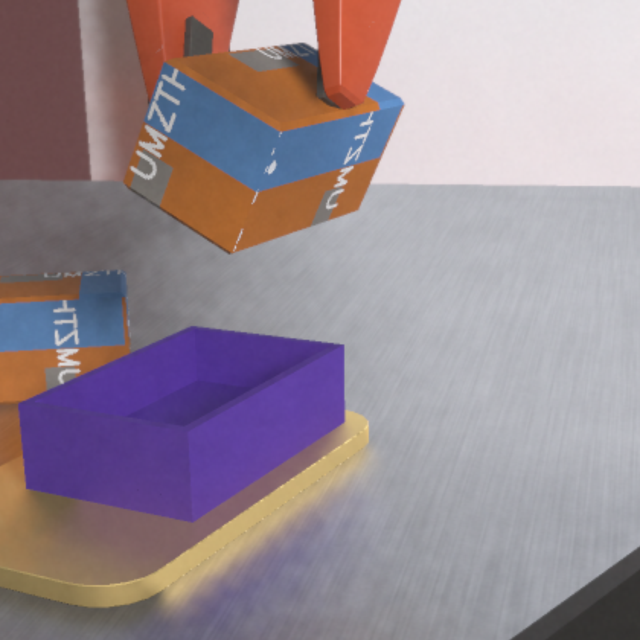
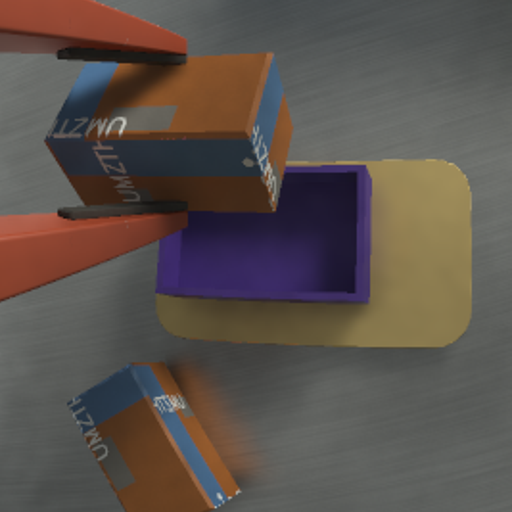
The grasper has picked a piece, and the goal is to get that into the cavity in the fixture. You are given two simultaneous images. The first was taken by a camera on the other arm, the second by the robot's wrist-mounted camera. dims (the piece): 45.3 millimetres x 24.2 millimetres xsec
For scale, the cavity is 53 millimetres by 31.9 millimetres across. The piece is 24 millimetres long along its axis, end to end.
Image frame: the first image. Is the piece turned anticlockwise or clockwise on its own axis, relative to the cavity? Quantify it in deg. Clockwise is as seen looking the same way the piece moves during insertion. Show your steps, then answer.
Across its leading end, its midline runs from x=198, y=172 to x=293, y=232
Matched to the cavity, that would run from x=197, y=172 to x=294, y=232
So it's rolled about 1° clockwise
Answer: clockwise, 1°
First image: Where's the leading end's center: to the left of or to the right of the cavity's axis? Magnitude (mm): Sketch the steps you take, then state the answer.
Leading end at x=245, y=201, cavity at x=189, y=372
Gap along the axis ≈ 31.2 mm
Pushed straight in, it lands at x=251, y=366
Its miss has a component of 61.7 px to the right
Scale that way ≈ 5.3 px/mm
Offset = 61.7 / 5.3 = 11.6 mm
Answer: right, 11.6 mm
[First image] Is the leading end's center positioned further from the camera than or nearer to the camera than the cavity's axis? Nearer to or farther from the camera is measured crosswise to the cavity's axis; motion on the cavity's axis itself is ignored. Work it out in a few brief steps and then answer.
The first image: leading end at x=245, y=201, cavity at x=189, y=372
The second image: leading end at x=189, y=170, cavity at x=258, y=231
Let g be the gap along the axis, d the offset away from the first image's camera, and s the offset to the right in the first image
s ≈ 11.6 mm
In the first image it looks 30.5 mm out along the axis: 0.96 g + 0.29 d - 0.01 s = 30.5
In the second image it looks -3.4 mm across the axis (down is positive): 0.89 d - 0.46 s = -3.4
Solving: g = 31.2 mm, d = 2.2 mm
Answer: further
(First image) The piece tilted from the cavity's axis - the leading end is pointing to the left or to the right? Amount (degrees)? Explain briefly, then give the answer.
Leading end at x=245, y=201
20 mm back along its center line: x=284, y=101
If it were straight, that would be at x=241, y=89
The difference has a component of 42.0 px to the right
At about 5.68 px/mm, that's 42.0 / 5.68 = 7.4 mm
Its back end leans asin(7.4 / 20) = 22° that way, so its leading end points to the left
Answer: left, 22°
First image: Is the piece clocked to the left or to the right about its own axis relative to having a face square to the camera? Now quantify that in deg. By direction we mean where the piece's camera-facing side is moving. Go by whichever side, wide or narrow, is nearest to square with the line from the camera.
left, 26°
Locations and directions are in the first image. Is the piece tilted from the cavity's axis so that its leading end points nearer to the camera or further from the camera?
further
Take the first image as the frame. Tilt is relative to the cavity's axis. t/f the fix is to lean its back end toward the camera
false
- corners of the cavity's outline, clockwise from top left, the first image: x=33, y=401, x=194, y=329, x=330, y=345, x=184, y=426
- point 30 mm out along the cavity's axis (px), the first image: x=181, y=213
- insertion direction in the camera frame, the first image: [0.03, 0.94, 0.33]
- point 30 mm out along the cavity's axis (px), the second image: x=222, y=208
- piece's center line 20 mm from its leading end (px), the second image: x=162, y=108
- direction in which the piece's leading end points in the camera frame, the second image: [0.18, 0.68, 0.71]
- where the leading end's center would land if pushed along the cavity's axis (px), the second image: x=231, y=199
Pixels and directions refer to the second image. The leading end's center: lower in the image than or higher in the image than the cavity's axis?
higher
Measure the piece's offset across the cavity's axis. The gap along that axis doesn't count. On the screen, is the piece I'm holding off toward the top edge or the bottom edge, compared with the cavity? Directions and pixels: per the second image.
top
